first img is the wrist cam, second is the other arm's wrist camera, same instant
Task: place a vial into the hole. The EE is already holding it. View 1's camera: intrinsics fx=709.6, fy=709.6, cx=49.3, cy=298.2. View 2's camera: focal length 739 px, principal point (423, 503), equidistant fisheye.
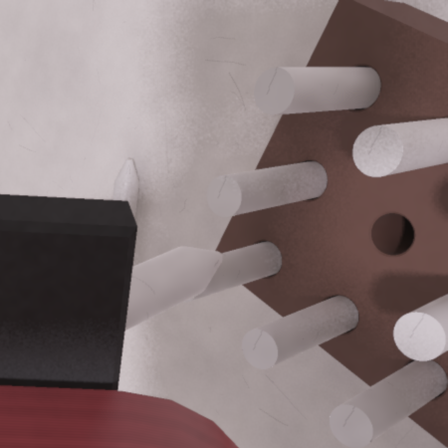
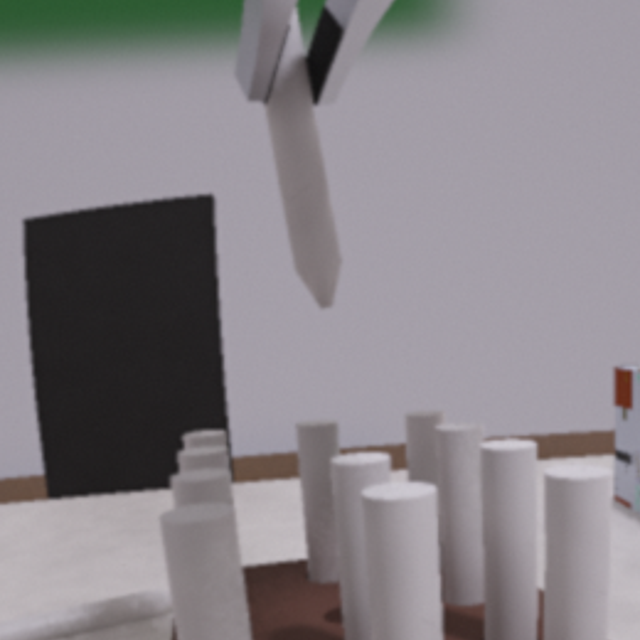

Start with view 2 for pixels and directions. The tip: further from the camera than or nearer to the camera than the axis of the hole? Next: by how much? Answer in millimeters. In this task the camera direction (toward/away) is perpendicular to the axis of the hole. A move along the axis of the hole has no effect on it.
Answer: 9.6 mm further
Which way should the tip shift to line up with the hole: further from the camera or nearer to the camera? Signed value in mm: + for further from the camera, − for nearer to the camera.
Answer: -9.6
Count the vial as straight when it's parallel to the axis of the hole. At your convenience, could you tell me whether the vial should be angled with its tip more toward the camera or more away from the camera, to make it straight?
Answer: Toward
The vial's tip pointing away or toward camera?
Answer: away
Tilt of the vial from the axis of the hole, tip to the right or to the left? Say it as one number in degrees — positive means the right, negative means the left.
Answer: 8
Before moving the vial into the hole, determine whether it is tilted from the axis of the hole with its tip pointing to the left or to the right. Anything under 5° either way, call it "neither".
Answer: Right
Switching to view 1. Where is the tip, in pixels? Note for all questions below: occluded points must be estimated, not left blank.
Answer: (217, 257)
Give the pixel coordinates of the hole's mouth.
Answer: (391, 234)
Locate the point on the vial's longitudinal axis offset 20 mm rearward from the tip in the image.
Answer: (166, 281)
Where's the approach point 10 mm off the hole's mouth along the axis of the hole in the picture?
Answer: (377, 239)
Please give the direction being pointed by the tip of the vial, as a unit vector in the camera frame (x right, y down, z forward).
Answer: [0.77, -0.33, 0.55]
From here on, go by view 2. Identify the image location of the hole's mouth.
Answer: (348, 612)
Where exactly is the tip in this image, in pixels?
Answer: (326, 307)
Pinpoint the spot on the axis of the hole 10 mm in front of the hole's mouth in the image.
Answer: (345, 579)
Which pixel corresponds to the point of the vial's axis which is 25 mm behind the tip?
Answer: (309, 218)
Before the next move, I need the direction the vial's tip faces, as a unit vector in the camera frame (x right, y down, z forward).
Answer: [0.17, 0.94, 0.30]
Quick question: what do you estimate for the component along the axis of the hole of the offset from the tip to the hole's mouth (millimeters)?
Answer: 84.4
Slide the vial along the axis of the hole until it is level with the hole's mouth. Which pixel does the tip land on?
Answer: (347, 600)
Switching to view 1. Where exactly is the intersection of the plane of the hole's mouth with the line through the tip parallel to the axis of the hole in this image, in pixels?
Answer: (369, 215)
